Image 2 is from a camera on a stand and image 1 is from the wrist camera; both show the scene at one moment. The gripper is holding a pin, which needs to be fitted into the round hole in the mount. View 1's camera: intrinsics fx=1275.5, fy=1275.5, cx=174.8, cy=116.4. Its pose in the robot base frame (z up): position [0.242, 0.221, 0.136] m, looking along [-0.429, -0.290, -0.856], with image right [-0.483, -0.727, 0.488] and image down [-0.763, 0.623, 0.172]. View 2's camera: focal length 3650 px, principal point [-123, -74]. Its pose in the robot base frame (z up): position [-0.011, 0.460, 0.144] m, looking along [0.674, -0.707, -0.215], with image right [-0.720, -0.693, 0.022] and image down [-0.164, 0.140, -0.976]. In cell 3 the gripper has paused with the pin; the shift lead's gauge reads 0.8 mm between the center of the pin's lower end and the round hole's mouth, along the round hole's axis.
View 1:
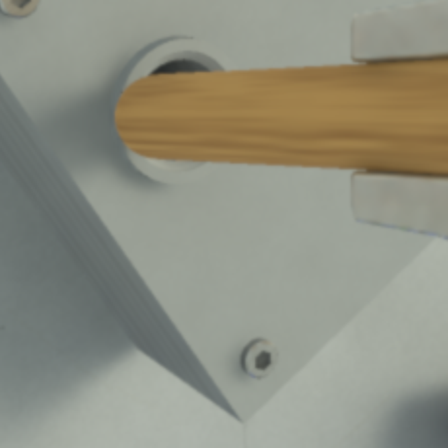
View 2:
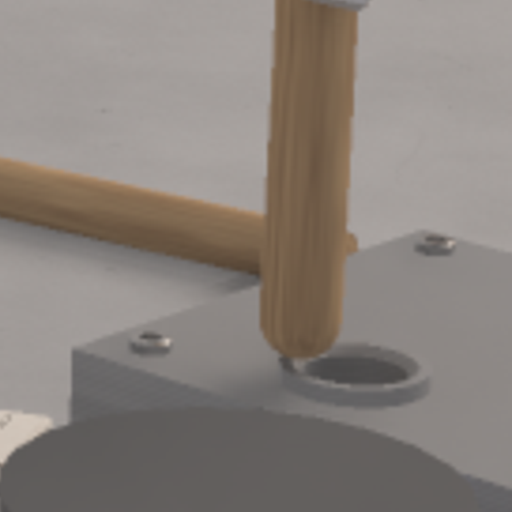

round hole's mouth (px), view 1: [183, 111]
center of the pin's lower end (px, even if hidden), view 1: [136, 116]
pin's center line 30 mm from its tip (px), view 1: [333, 116]
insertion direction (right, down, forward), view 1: [-0.49, -0.17, 0.86]
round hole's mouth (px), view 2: [355, 364]
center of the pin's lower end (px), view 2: [298, 358]
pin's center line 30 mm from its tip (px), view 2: [314, 50]
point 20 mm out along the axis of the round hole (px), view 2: [365, 166]
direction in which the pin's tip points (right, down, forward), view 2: [-0.05, 1.00, 0.04]
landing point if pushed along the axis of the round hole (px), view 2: [298, 366]
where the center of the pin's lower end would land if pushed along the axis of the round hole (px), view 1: [132, 115]
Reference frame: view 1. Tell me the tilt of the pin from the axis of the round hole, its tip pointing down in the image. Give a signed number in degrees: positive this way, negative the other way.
10
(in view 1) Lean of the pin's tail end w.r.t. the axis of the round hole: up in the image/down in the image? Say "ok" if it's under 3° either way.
up
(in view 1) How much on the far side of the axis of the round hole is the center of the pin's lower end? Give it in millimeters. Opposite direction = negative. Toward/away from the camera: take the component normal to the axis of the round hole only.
-5.4
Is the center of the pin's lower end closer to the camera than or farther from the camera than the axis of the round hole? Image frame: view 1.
closer
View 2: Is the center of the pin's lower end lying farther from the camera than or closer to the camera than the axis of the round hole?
closer
